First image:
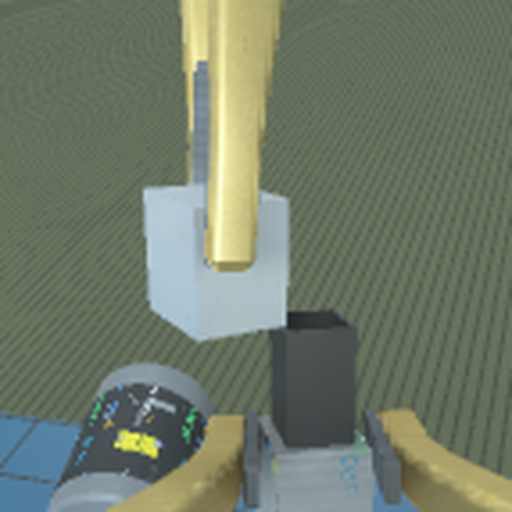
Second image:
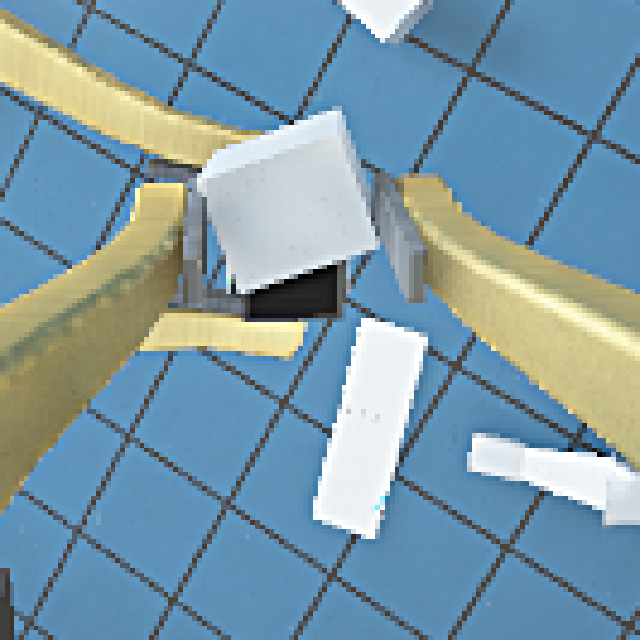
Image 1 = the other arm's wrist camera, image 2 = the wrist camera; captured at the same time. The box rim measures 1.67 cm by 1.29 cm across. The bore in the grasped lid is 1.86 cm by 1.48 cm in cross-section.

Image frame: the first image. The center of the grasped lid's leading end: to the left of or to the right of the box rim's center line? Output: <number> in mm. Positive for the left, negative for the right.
17
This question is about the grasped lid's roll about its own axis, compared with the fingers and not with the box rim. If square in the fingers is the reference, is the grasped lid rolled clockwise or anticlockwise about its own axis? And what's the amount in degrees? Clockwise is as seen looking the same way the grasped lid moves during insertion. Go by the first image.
anticlockwise, 20°
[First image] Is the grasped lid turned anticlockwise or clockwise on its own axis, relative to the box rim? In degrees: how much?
anticlockwise, 20°
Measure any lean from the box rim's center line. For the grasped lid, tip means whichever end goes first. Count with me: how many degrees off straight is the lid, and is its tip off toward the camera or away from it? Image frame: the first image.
5 degrees, away from the camera.
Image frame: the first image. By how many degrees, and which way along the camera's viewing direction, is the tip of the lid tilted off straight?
5° away from the camera
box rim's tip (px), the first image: (311, 319)
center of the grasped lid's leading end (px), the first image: (216, 317)
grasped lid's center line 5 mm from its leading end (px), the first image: (215, 291)
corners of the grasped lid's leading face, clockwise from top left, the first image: (149, 309), (231, 296), (286, 326), (197, 342)
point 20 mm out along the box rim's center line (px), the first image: (311, 208)
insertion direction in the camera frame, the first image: [0.02, 0.95, 0.33]
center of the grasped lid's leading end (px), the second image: (295, 180)
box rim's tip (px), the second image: (292, 283)
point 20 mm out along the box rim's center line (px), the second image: (298, 325)
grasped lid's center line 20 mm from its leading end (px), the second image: (288, 210)
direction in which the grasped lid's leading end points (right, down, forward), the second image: [0.10, -0.21, 0.97]
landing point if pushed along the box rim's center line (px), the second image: (294, 178)
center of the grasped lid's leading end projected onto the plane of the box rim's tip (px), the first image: (216, 324)
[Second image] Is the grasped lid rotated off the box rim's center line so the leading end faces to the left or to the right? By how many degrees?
right, 5°
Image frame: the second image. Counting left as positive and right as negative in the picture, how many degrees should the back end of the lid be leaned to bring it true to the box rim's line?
-5°
